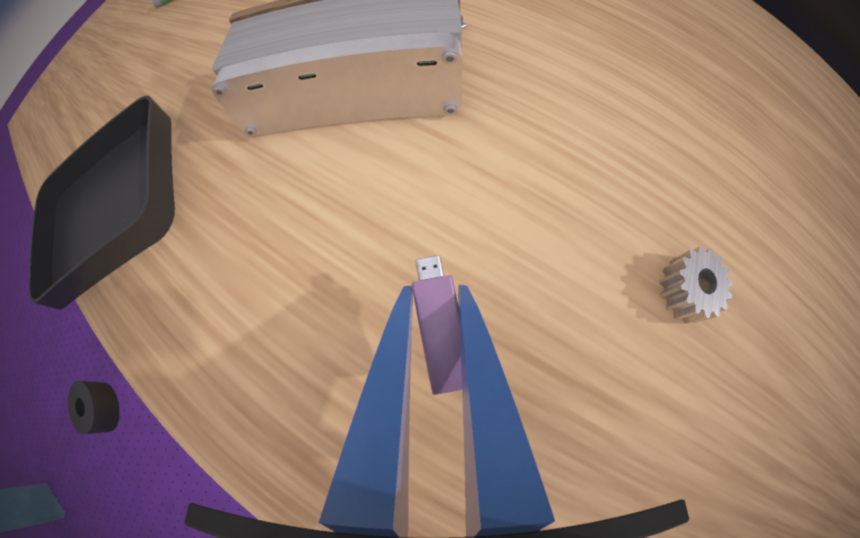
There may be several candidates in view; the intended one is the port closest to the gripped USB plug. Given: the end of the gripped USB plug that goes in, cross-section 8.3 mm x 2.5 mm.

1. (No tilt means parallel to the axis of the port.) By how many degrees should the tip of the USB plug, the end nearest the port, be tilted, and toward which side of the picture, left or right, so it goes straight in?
9.1° to the right

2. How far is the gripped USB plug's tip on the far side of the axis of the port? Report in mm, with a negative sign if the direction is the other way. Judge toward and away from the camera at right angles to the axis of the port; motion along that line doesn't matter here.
-0.1

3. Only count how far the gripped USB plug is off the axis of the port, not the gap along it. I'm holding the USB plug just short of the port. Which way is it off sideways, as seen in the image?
Left.

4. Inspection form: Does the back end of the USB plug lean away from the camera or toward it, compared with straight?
The back end leans 11.2° away from the camera.

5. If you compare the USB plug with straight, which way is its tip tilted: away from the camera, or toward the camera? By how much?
Toward the camera, 11.2 degrees
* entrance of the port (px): x=426, y=63
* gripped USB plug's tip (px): x=427, y=257
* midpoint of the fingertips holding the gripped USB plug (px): x=435, y=290
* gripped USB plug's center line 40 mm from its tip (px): x=450, y=379
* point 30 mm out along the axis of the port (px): x=428, y=115
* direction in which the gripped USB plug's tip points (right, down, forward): [-0.18, -0.98, 0.07]
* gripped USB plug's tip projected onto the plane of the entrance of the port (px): x=423, y=63
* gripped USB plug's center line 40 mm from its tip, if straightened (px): x=430, y=384
